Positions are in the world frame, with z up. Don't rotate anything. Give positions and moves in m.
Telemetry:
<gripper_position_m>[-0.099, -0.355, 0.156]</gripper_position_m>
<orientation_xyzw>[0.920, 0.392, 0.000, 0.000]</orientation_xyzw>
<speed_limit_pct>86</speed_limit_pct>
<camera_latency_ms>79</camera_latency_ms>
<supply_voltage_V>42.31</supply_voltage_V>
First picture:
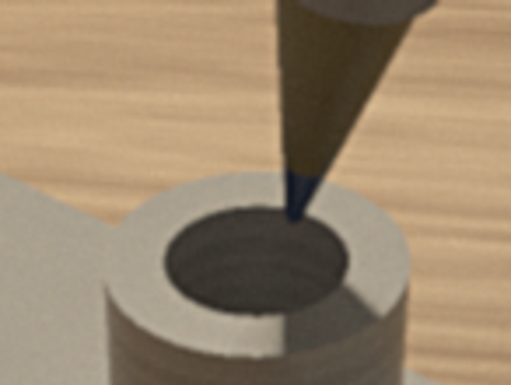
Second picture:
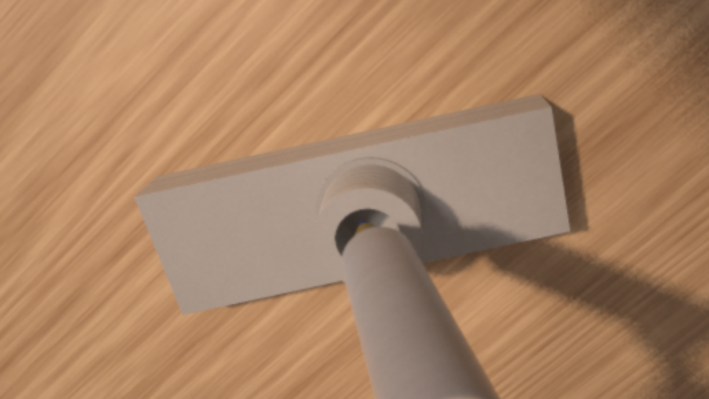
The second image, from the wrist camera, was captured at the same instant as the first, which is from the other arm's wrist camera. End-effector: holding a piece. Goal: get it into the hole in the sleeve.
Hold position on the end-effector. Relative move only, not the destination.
[0.000, 0.000, 0.000]
